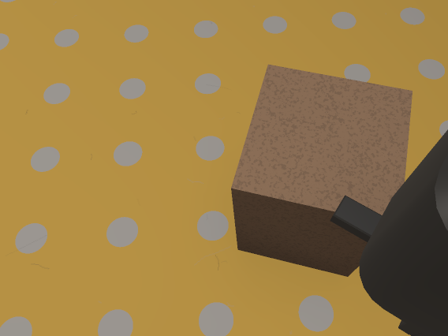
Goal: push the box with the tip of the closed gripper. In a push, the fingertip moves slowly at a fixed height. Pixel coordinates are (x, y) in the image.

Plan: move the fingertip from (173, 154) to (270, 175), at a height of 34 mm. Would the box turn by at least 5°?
No

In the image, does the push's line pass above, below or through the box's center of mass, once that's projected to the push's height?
Through it

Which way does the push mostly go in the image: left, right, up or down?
right
